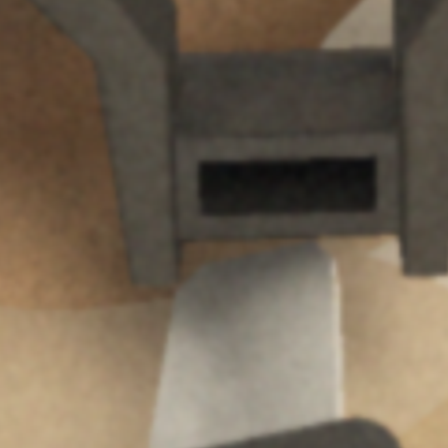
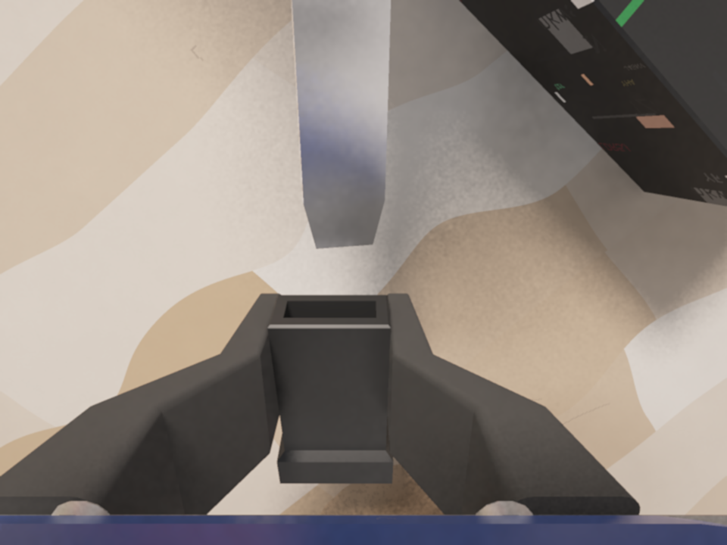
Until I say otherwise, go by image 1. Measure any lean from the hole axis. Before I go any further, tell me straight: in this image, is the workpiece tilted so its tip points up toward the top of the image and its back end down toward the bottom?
Yes

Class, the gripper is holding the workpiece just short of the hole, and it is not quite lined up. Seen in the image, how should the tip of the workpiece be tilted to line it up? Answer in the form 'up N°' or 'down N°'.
down 4°

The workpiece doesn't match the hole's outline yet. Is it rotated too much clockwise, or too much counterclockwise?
It's rotated too much counterclockwise.

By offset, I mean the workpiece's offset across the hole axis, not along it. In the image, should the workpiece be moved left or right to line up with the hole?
Right

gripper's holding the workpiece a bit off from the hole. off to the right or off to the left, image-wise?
to the left

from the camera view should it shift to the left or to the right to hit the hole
to the right

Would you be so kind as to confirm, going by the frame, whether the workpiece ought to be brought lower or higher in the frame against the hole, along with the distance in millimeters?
Higher, 4 mm

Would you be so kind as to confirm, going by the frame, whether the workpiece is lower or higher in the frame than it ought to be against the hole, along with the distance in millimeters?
Lower, 4 mm

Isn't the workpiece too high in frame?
No
